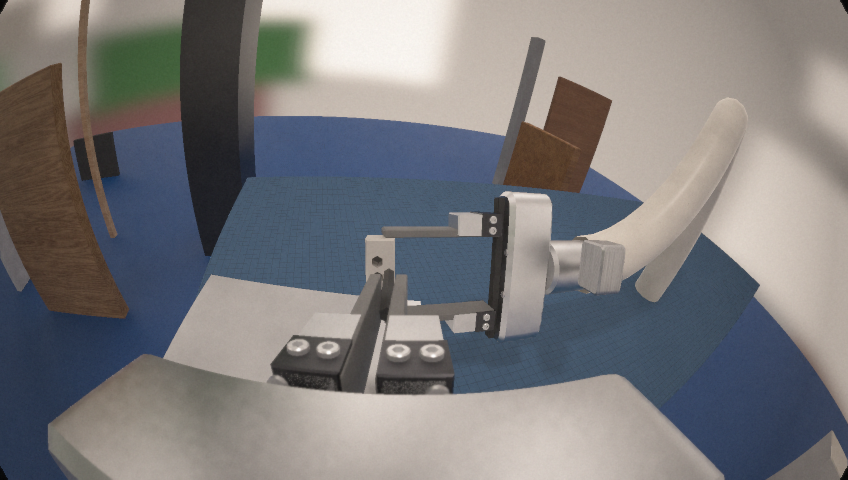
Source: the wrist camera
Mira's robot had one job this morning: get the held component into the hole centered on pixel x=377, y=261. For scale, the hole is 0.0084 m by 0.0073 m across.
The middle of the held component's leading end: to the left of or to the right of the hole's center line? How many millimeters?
Right, 8.0 mm

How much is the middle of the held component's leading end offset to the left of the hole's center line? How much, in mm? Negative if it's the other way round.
-8.0

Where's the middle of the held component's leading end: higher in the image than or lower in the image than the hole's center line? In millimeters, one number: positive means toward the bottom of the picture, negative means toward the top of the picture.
5.4

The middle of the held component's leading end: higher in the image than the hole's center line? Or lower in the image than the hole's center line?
Lower

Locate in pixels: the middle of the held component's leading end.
(388, 273)

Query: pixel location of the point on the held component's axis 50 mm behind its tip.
(387, 301)

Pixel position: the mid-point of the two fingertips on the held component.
(389, 295)

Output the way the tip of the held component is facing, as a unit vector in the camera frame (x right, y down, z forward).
[-0.10, -0.16, 0.98]

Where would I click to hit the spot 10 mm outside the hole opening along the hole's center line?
(376, 265)

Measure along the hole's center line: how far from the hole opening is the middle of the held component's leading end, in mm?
Can't tell exactly from nearly end-on: probably 0 to 14 mm. A side view would settle it.

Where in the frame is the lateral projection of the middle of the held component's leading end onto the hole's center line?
(376, 265)

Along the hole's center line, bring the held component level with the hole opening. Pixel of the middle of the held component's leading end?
(389, 269)

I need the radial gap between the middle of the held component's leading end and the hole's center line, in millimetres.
9.6 mm
